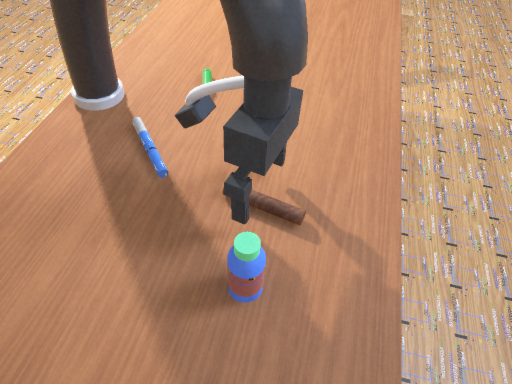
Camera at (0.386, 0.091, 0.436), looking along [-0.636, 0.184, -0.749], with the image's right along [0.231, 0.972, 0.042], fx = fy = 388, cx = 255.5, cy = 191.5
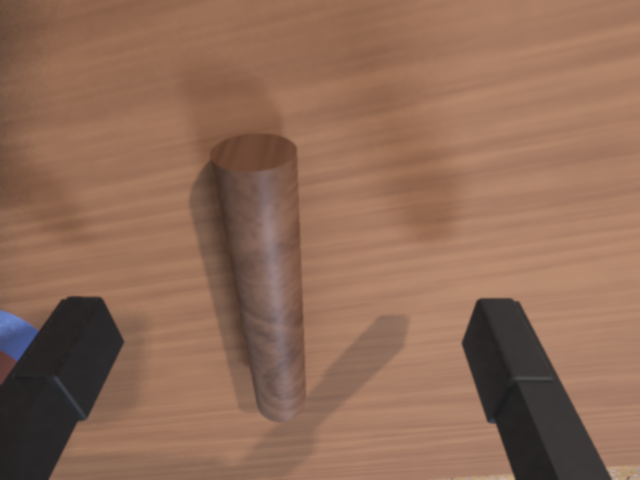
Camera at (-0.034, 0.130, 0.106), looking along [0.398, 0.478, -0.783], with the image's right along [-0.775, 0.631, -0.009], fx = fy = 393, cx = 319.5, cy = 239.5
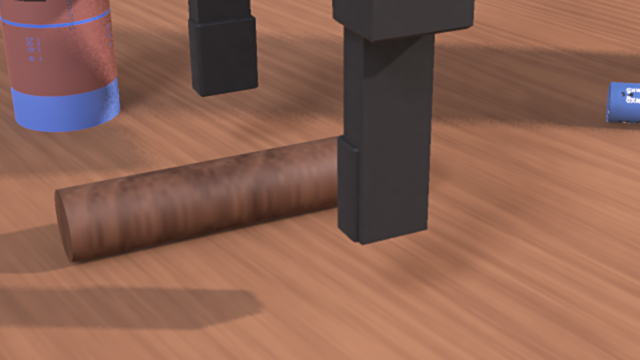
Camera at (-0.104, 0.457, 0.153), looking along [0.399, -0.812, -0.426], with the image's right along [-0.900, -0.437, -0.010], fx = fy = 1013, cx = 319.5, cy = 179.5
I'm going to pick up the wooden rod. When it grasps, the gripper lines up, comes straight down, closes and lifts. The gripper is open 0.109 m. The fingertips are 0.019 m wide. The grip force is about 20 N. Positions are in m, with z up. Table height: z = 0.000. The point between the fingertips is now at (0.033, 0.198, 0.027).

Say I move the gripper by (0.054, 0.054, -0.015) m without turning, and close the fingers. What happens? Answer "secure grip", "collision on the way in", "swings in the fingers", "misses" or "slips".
secure grip

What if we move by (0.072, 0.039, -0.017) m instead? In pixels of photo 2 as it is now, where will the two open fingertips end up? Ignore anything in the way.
(116, 397) and (351, 398)

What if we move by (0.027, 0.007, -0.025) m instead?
(117, 307) and (394, 308)
